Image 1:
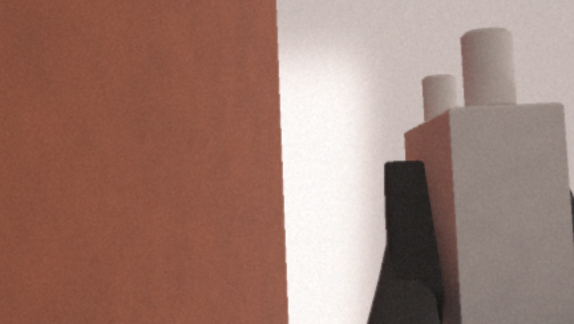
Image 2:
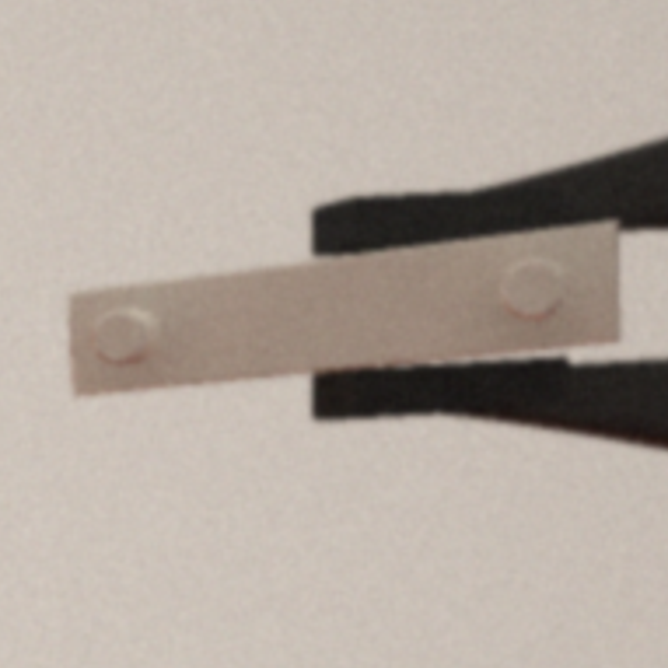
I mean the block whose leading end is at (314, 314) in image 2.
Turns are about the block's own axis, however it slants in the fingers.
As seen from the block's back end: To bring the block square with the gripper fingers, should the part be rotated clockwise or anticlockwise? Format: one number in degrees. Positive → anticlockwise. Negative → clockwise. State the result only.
2.0
